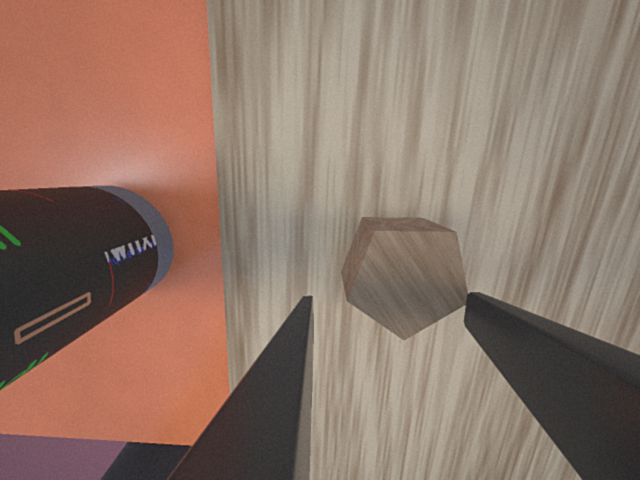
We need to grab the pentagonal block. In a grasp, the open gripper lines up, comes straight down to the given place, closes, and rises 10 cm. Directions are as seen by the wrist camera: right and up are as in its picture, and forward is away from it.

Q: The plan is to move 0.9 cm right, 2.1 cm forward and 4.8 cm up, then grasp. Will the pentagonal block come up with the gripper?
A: Yes

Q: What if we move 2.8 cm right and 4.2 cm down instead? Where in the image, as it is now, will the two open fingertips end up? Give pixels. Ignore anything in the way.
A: (373, 401) and (525, 398)

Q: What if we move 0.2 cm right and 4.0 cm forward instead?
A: (318, 293) and (431, 291)

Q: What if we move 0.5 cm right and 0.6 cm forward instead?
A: (324, 308) and (469, 305)

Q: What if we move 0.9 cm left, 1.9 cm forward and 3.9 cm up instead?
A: (296, 228) and (427, 225)

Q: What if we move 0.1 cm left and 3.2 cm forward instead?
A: (313, 296) and (432, 293)

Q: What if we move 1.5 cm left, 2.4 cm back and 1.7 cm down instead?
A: (271, 377) and (462, 373)
